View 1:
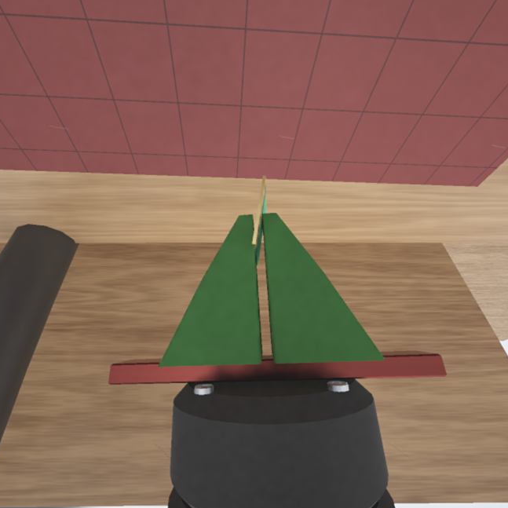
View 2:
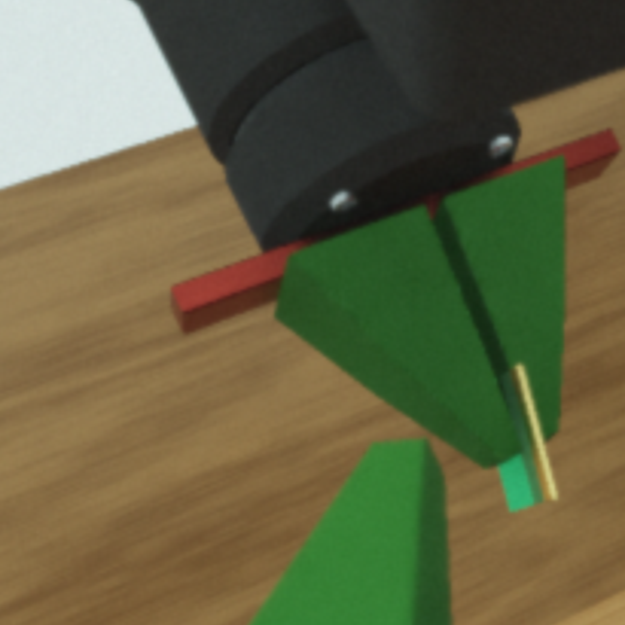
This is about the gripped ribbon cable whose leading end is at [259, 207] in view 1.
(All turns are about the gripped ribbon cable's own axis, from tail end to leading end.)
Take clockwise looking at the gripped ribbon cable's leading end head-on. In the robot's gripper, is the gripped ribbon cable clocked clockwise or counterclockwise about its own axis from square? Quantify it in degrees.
Clockwise, 11°

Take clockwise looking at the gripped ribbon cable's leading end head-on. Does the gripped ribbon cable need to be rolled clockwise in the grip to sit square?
No

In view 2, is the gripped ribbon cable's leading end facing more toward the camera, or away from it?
Toward
